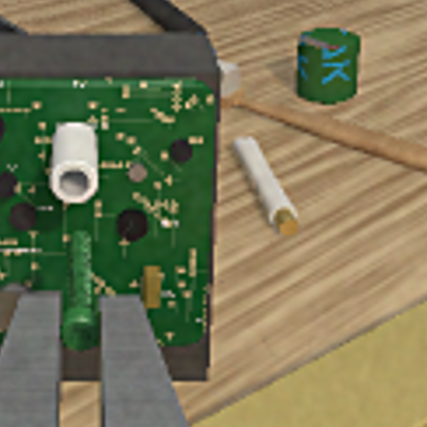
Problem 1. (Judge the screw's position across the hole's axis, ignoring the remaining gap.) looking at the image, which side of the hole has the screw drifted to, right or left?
right
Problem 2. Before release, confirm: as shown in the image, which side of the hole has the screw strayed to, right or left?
Right
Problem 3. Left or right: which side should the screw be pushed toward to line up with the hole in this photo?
left
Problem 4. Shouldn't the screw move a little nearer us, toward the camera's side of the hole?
Yes
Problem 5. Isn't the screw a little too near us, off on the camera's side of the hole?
No
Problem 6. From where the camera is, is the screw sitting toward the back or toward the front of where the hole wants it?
back
